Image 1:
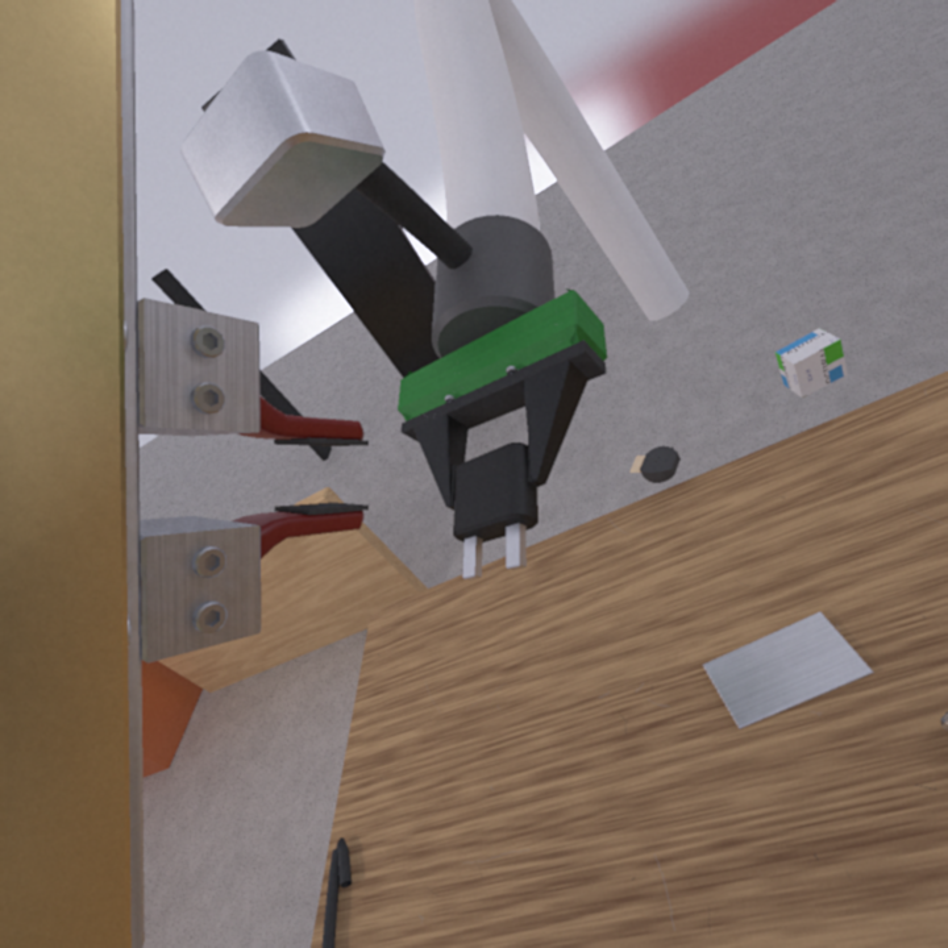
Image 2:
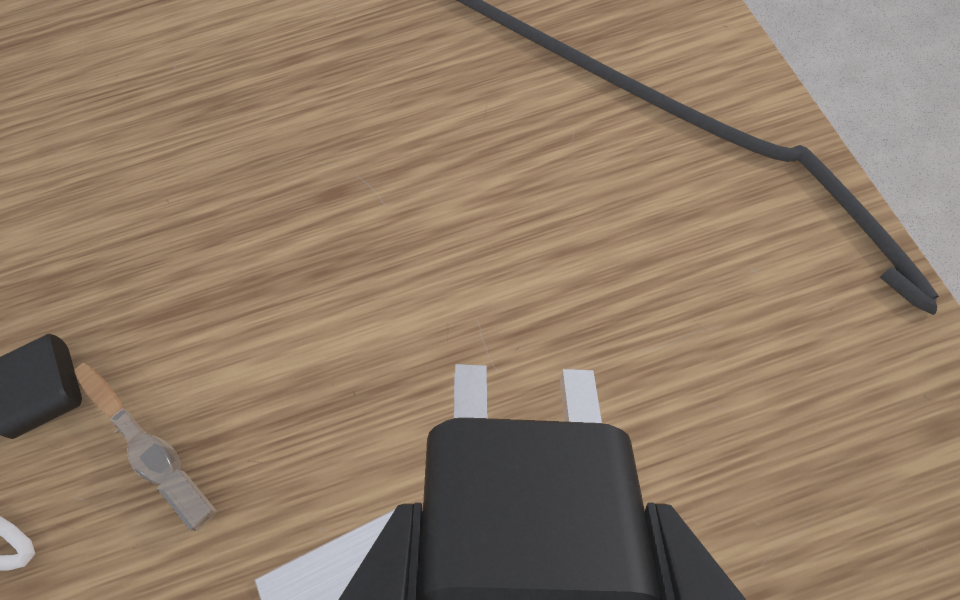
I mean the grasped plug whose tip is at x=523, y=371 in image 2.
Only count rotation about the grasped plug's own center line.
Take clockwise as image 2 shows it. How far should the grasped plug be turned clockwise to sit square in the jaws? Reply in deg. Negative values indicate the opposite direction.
-4.2
